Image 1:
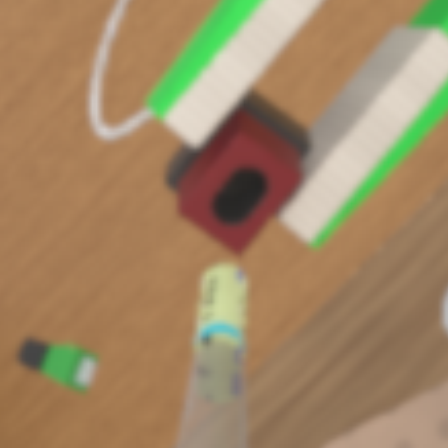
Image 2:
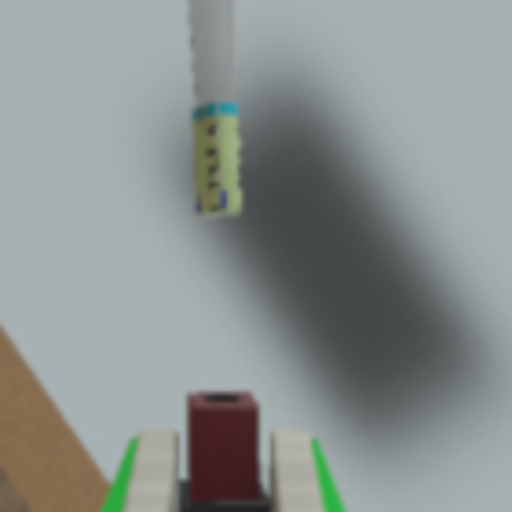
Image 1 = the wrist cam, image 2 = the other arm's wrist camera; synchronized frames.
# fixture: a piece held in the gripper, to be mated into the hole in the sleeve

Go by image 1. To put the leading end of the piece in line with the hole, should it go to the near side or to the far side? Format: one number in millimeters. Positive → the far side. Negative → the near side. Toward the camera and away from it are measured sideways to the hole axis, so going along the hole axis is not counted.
-3.1

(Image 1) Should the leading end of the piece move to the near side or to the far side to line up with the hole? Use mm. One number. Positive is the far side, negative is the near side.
-3.1

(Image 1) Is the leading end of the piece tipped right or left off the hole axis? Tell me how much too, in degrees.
2.4° right

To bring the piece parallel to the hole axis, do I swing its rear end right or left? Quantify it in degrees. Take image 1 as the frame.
2.4° right

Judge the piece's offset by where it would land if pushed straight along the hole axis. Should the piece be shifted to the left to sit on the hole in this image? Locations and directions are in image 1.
No

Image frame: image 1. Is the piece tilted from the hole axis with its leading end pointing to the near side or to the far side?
Near side

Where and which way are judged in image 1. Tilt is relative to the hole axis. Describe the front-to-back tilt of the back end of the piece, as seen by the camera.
Leaning away from the camera

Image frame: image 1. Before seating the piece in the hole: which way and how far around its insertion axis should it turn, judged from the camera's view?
clockwise 36.8°

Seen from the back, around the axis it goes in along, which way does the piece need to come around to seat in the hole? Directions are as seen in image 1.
Clockwise
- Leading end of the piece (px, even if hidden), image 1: [224, 296]
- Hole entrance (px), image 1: [240, 196]
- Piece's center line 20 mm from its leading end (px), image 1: [217, 385]
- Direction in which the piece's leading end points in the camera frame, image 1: [0.07, -0.17, 0.98]
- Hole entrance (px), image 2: [222, 398]
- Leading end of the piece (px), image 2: [218, 214]
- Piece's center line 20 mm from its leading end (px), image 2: [213, 85]
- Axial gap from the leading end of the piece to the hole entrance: 28.4 mm
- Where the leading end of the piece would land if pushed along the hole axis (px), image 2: [219, 394]
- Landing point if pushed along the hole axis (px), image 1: [223, 219]
